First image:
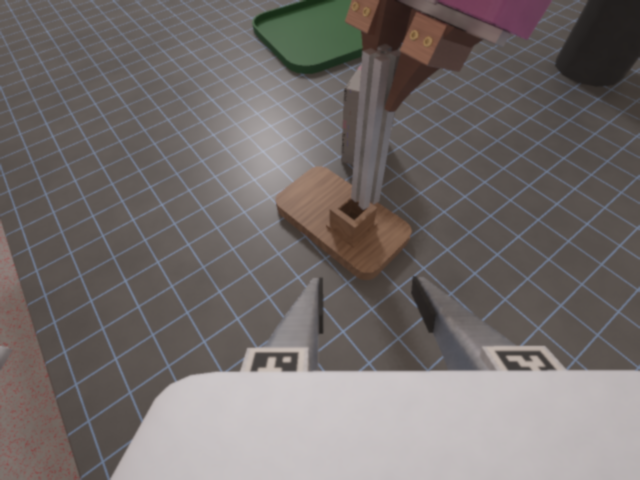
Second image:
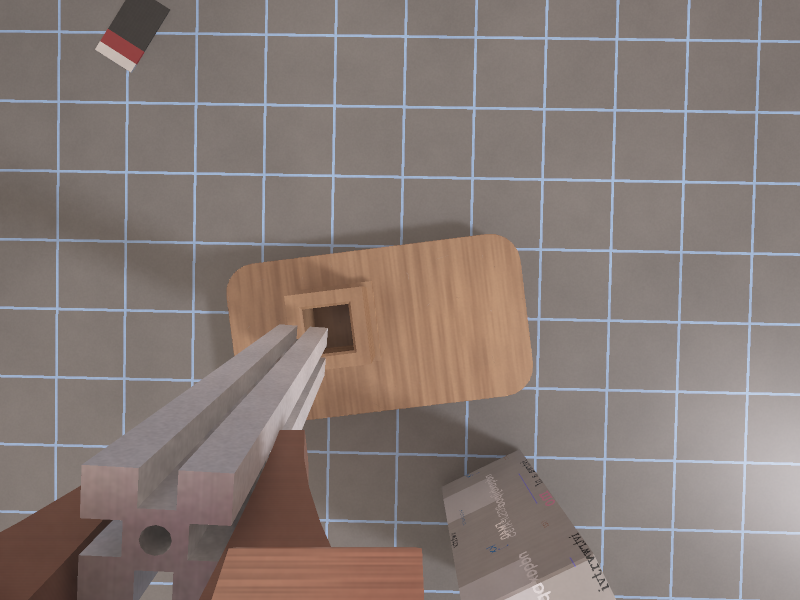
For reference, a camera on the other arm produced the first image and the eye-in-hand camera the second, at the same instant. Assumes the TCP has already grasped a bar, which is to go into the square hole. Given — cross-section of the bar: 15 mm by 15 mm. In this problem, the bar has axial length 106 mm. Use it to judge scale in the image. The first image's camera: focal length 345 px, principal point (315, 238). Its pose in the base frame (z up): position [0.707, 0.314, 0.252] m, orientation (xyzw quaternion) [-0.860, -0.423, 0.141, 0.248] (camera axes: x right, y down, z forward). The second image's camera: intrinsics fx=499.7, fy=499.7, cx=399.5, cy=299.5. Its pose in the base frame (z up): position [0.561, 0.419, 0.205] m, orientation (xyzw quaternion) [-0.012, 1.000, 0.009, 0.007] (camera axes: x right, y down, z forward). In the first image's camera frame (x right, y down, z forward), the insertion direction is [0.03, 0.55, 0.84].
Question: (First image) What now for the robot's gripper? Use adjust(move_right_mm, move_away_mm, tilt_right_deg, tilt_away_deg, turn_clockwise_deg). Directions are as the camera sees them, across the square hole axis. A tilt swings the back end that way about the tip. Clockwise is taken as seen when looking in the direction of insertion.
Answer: adjust(-8.0, 0.2, 0, -5, -12)
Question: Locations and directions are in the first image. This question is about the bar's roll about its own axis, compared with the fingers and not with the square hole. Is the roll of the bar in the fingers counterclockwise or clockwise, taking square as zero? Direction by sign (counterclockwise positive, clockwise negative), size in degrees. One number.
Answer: -5
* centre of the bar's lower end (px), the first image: (364, 199)
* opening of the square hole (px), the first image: (353, 208)
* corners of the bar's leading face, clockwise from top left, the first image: (350, 197), (366, 190), (379, 201), (363, 209)
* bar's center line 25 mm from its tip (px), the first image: (368, 174)
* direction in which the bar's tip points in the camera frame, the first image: [0.02, 0.62, 0.78]
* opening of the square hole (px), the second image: (327, 330)
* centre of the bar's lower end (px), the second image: (302, 349)
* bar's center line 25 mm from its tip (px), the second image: (288, 367)
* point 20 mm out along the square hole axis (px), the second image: (316, 335)
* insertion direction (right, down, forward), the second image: [0.01, -0.02, 1.00]
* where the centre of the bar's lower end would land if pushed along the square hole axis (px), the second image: (309, 345)
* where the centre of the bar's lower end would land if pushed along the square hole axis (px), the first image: (363, 209)
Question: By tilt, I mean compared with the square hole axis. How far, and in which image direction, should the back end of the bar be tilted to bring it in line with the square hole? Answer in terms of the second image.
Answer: 4° to the left
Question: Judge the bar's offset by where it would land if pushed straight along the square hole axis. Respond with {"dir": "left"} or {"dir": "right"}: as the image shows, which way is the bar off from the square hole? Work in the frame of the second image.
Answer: {"dir": "left"}
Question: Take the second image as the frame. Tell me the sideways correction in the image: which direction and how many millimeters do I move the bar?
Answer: Right, 6.1 mm
